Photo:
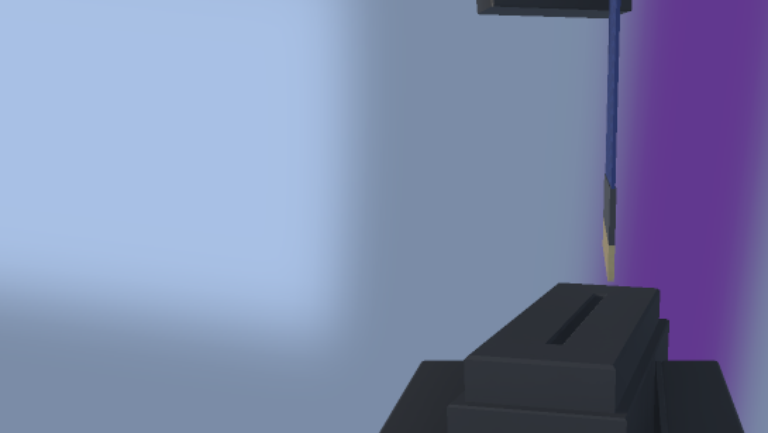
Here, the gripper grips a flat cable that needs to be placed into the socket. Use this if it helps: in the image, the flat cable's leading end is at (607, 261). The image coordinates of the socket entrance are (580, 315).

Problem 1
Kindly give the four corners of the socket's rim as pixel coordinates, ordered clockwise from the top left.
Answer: (595, 293), (605, 294), (561, 344), (548, 343)
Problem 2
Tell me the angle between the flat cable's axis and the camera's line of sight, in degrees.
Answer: 81°
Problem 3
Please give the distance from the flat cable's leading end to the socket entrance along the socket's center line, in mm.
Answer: 6.6 mm
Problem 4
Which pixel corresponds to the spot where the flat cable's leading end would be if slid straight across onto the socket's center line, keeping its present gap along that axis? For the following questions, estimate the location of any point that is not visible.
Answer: (581, 263)
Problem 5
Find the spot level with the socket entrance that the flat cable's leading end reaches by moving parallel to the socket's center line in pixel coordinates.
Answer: (606, 312)
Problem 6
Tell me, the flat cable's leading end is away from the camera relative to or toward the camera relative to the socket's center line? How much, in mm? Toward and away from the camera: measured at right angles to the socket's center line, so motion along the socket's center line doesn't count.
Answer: Away, 2.4 mm
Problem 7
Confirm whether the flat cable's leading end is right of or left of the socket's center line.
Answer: Right
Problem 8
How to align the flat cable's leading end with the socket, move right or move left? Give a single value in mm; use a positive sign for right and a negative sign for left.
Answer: -3.3
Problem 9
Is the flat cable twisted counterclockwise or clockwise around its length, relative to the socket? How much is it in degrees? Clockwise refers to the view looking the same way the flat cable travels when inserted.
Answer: Counterclockwise, 11°
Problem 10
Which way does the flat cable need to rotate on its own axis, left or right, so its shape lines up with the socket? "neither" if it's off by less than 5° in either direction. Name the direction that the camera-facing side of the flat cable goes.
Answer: Left
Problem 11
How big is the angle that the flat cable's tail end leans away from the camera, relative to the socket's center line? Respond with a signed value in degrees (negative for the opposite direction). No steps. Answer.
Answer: 0
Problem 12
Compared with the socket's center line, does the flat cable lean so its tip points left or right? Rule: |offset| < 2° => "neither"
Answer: neither
